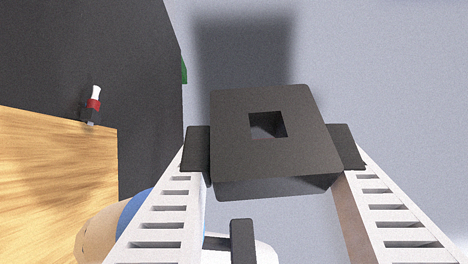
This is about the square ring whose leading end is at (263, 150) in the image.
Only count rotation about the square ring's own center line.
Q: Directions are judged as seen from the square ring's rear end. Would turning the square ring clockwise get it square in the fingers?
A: yes
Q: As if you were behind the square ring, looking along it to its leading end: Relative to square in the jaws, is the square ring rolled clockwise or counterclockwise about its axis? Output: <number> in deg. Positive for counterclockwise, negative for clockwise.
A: +4
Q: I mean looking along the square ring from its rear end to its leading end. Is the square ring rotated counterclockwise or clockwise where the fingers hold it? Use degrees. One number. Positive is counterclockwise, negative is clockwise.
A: +4
